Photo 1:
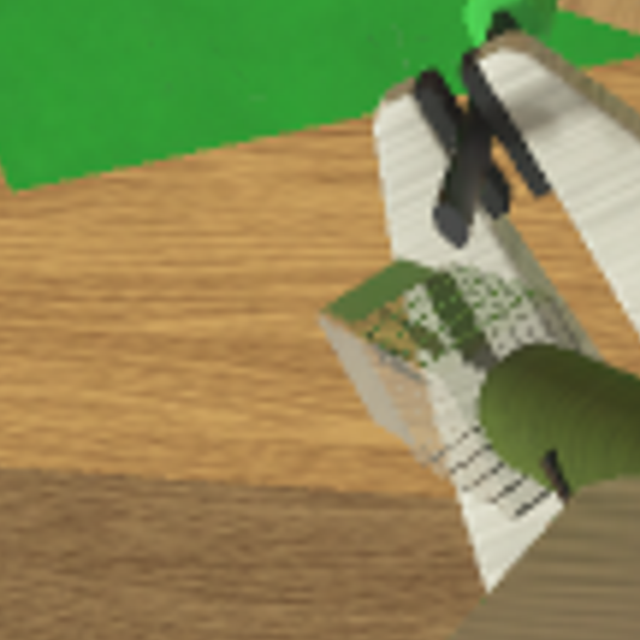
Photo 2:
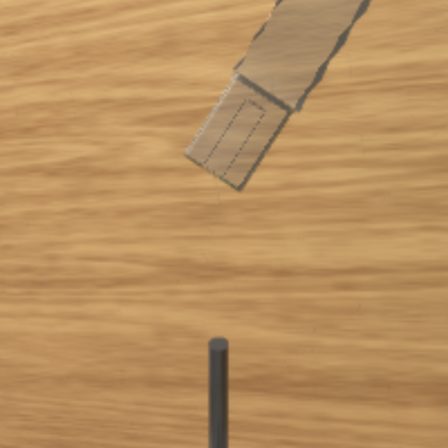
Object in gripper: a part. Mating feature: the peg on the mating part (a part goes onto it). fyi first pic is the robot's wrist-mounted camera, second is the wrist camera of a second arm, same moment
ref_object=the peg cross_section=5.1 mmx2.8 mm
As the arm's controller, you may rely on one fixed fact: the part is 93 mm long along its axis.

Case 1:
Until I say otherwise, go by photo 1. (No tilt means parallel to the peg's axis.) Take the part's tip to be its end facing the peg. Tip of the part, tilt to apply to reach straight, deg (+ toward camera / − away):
29°
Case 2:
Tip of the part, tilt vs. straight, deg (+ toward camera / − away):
-29°
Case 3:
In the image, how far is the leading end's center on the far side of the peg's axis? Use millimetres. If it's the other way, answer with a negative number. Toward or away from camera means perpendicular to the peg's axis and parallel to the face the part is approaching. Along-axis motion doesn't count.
-1.1
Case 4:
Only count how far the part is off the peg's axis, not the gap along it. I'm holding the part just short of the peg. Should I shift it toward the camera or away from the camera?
I should shift it away from the camera.
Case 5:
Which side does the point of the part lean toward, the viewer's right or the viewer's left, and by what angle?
The viewer's left, 18°
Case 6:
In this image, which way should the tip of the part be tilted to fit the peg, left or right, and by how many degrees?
Right, 18 degrees
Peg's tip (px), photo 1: (450, 225)
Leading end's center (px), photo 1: (390, 340)
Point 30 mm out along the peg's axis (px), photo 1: (401, 399)
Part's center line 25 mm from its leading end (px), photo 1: (485, 384)
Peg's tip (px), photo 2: (218, 343)
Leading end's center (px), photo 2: (212, 172)
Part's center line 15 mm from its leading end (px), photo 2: (272, 79)
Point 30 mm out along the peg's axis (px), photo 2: (218, 127)
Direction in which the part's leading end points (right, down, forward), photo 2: [-0.54, 0.84, 0.04]
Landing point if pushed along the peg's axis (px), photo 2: (212, 337)
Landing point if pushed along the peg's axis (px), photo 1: (430, 209)
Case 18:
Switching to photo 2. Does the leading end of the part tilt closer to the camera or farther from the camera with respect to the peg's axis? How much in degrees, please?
7° closer
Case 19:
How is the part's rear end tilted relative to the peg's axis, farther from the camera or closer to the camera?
Farther
